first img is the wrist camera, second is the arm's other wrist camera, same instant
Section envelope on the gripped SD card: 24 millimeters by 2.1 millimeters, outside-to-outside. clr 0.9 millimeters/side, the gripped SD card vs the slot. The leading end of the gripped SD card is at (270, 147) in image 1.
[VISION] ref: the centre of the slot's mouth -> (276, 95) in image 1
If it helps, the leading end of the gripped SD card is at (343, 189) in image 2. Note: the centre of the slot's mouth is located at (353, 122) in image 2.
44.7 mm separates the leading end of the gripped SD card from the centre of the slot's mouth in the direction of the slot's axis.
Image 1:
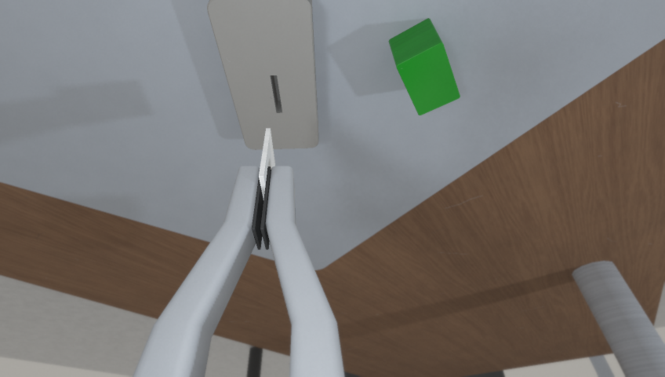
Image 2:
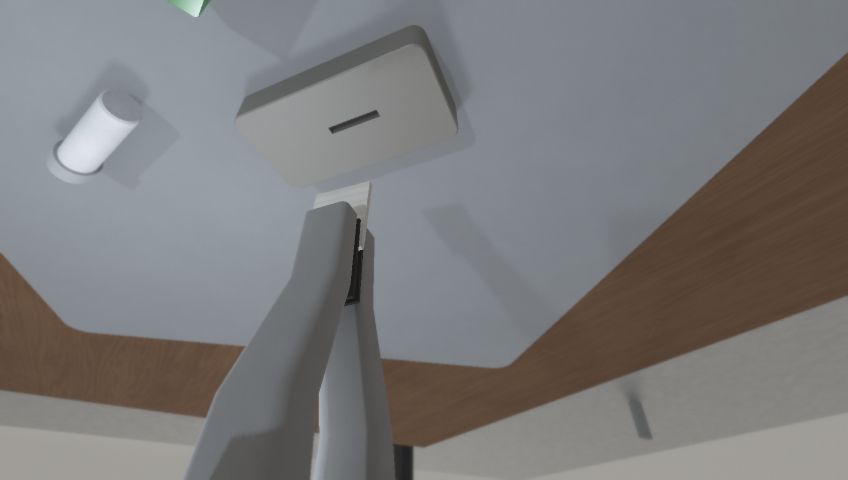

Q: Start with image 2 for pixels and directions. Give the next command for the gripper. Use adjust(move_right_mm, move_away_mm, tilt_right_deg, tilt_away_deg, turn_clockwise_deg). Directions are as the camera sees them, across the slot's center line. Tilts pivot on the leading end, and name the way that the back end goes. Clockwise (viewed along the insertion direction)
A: adjust(-0.1, 0.5, 1, -1, -2)
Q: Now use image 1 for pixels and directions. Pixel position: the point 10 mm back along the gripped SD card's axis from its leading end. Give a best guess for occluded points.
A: (269, 160)
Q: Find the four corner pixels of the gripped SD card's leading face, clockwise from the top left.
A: (266, 128), (270, 128), (275, 164), (271, 164)
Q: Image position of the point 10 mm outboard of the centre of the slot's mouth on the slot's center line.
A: (275, 105)
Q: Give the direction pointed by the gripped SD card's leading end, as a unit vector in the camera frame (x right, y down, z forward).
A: [-0.04, -0.75, 0.66]
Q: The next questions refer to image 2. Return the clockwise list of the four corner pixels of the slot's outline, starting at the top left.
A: (328, 127), (376, 109), (380, 116), (332, 134)
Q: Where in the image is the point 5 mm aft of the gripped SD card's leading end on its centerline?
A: (342, 198)
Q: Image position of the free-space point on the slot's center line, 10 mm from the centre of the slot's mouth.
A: (351, 135)
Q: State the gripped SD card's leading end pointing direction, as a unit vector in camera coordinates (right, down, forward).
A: [0.01, -0.79, 0.61]
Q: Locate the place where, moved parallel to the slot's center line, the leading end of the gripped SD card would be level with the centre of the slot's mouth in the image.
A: (354, 121)
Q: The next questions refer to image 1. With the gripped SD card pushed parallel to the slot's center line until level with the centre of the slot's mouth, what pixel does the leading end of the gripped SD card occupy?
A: (277, 95)
